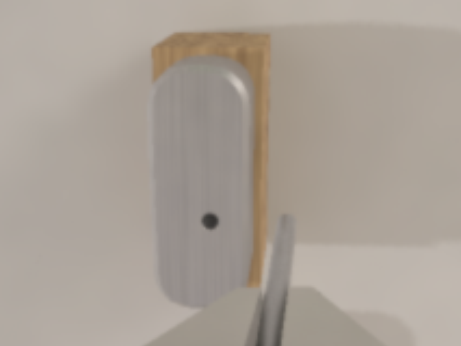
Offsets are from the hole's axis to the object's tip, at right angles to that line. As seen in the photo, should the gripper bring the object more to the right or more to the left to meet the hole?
It should bring it more to the left.

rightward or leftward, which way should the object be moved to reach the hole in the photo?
leftward

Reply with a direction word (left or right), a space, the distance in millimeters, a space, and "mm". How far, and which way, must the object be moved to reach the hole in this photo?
left 17 mm

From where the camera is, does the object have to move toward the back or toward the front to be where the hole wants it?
back

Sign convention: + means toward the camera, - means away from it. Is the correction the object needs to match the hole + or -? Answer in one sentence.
The correction is -.

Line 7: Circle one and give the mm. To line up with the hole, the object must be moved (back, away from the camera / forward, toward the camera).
Back, away from the camera, 17 mm
